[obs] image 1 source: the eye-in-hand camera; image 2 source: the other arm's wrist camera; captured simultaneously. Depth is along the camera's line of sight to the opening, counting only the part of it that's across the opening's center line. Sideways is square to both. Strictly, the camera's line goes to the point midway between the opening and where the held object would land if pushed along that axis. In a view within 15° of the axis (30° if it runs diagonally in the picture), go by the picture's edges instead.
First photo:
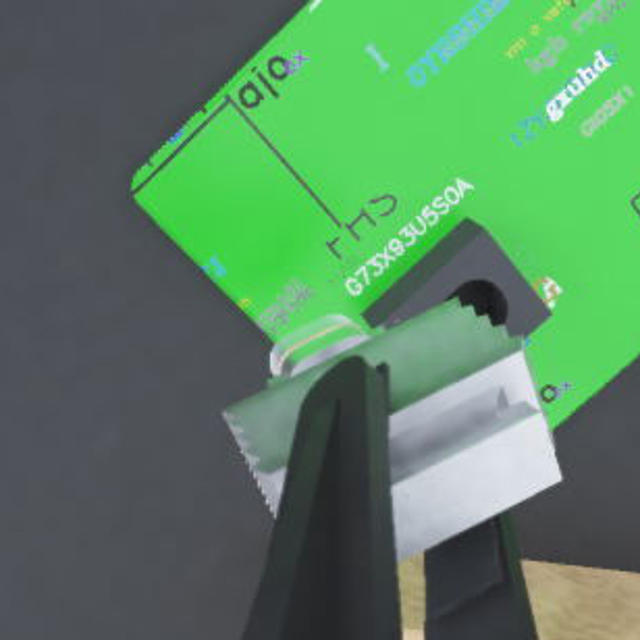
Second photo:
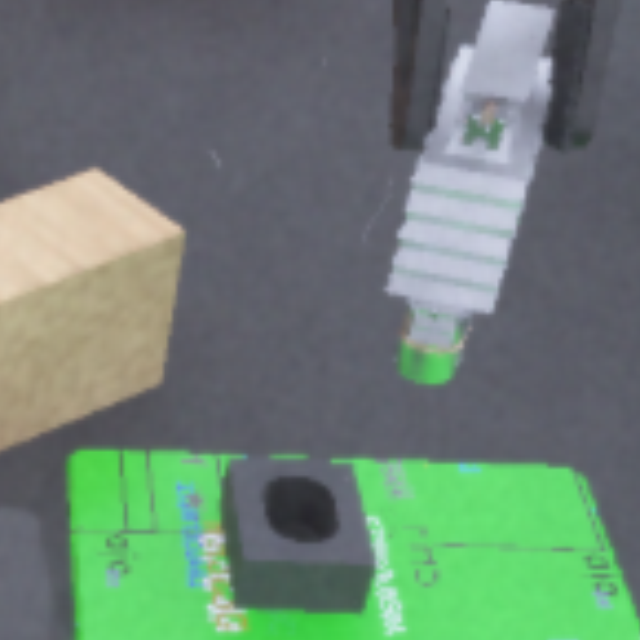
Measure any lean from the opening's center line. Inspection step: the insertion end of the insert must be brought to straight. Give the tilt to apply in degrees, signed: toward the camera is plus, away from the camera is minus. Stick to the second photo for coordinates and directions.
5°
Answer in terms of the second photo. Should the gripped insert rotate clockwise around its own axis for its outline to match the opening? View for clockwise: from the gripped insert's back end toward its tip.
No
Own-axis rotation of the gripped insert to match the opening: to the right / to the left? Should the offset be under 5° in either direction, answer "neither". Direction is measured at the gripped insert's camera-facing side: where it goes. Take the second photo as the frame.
Right
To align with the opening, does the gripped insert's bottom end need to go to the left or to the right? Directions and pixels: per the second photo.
Left
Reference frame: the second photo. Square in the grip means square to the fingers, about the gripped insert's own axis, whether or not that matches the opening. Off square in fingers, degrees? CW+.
+21°
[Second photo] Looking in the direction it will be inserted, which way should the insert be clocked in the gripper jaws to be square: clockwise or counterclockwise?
Counterclockwise
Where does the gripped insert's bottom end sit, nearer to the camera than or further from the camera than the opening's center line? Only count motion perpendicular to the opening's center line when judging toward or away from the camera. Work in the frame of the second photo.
Further
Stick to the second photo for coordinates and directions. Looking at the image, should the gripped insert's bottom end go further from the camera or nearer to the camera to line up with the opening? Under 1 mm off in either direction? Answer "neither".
Nearer
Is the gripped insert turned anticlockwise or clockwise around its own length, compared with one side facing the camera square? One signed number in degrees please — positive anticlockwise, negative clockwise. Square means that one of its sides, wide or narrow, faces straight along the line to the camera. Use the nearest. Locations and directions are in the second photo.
-2
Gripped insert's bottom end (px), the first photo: [315, 352]
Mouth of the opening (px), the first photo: [464, 322]
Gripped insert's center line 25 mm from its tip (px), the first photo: [366, 408]
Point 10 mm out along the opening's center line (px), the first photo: [484, 340]
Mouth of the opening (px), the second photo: [300, 508]
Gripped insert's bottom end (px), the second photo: [427, 354]
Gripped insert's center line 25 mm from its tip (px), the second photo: [462, 222]
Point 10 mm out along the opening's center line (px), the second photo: [312, 458]
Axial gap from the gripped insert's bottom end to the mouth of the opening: 15.2 mm
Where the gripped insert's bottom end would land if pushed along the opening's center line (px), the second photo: [406, 431]
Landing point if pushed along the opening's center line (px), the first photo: [298, 324]
